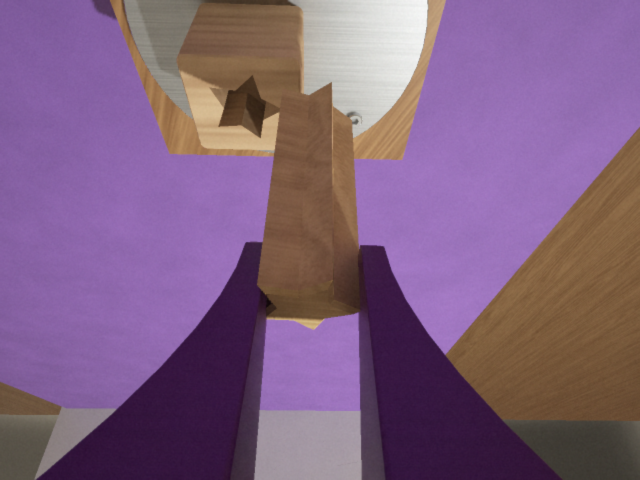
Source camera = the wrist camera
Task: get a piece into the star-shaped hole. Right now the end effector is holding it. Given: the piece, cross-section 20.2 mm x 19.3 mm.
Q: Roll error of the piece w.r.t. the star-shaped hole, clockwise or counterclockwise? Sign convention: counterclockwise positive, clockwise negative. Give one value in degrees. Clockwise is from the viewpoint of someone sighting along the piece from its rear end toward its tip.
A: -7
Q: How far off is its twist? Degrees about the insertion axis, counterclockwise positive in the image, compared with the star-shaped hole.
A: -7
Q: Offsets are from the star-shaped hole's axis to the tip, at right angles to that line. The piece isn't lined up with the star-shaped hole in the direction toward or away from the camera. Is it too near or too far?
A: Too near
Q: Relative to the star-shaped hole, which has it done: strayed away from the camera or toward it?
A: toward
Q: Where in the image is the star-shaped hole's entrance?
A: (245, 108)
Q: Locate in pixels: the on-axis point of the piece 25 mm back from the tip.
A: (310, 178)
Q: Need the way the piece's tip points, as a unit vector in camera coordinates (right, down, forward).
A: [0.02, -0.81, 0.59]
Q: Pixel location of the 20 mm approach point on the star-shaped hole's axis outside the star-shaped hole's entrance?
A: (235, 157)
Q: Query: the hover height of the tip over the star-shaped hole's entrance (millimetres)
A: 5.7
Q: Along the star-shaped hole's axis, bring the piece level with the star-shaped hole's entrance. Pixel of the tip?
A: (313, 99)
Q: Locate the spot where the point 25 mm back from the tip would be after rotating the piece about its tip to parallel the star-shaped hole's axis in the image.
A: (311, 179)
